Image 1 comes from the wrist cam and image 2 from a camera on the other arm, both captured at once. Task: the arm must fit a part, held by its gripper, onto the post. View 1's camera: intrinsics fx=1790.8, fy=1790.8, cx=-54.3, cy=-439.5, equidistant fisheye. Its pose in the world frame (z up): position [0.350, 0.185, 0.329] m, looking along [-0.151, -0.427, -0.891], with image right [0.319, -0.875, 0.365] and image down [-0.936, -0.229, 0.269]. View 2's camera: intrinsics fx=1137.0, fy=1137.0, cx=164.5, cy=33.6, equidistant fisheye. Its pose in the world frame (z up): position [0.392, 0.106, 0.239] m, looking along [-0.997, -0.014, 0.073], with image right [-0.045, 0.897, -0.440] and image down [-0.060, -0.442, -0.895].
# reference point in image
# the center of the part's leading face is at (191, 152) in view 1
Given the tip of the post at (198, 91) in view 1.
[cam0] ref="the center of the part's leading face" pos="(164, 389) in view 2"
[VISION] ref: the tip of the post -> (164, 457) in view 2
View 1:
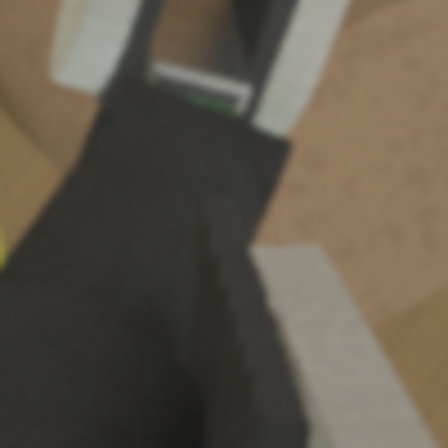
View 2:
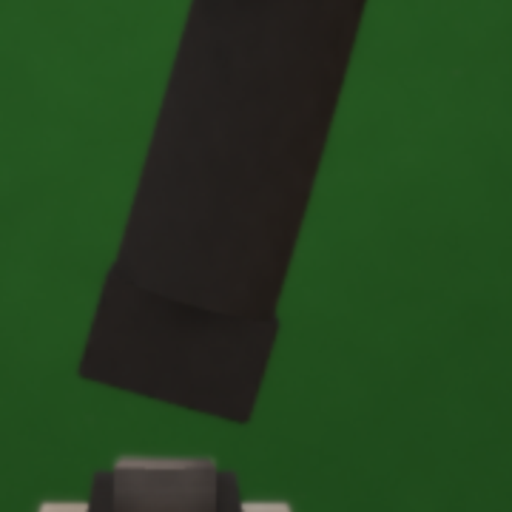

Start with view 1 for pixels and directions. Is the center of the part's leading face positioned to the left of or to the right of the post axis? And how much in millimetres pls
left, 1.5 mm
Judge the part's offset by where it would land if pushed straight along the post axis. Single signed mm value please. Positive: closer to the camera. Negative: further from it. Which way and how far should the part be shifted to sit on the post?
3.1
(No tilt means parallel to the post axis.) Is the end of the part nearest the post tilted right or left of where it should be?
right
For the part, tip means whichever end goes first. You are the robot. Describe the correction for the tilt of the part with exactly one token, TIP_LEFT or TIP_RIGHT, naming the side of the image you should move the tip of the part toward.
TIP_LEFT
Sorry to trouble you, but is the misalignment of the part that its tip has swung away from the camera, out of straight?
Yes
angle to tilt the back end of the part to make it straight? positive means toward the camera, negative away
-8°
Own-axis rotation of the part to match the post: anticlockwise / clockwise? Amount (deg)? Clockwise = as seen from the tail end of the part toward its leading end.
anticlockwise, 2 degrees
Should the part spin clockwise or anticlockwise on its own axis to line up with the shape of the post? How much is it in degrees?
anticlockwise, 2 degrees
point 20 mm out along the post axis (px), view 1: (216, 194)
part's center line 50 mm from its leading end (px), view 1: (34, 422)
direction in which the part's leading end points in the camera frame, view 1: [0.32, -0.04, 0.95]
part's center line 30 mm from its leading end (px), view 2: (253, 89)
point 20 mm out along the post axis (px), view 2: (164, 248)
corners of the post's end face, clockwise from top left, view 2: (121, 454), (208, 454), (208, 459), (121, 459)
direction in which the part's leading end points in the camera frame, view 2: [-0.28, 0.96, -0.05]
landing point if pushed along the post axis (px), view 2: (164, 446)
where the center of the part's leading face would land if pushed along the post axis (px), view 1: (187, 123)
